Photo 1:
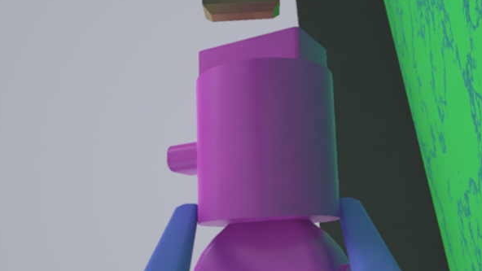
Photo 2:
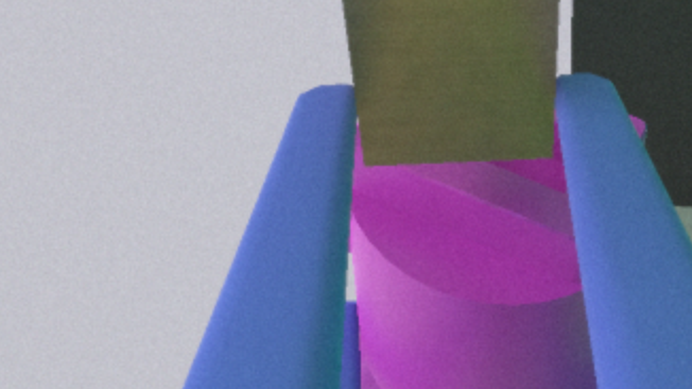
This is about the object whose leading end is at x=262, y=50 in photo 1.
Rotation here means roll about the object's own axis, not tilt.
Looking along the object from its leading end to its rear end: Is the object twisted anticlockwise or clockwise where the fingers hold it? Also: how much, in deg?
Clockwise, 29 degrees
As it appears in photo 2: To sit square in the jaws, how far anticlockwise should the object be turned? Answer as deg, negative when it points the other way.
29
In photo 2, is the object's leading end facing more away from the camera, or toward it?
Toward
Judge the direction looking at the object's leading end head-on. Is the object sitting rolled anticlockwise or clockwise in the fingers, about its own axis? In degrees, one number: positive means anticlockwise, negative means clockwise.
-29
